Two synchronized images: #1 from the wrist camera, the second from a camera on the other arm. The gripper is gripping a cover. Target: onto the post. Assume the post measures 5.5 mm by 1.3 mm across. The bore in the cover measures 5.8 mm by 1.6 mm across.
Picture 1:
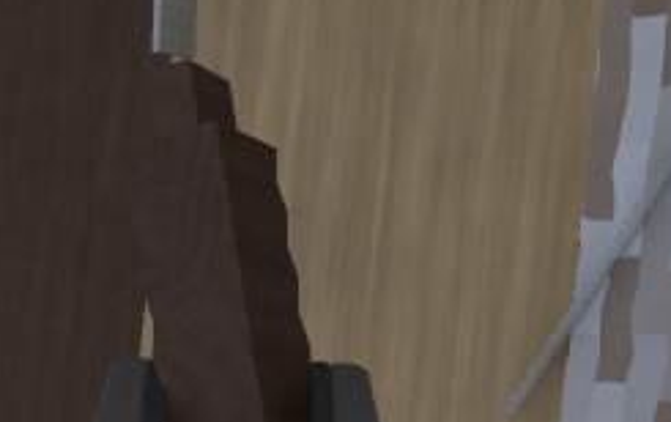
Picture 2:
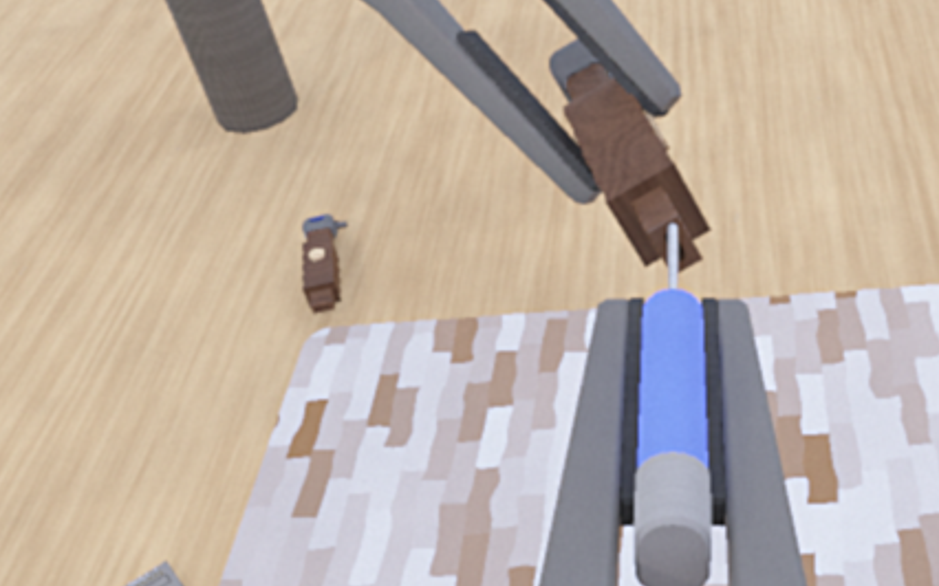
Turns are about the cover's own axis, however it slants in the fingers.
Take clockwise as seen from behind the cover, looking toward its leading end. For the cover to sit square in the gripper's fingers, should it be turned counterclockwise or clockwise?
Clockwise
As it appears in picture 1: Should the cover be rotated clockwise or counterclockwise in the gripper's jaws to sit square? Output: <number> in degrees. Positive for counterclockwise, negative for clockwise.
-29
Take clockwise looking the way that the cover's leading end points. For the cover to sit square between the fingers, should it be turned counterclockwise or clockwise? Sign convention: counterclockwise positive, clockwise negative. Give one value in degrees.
-29
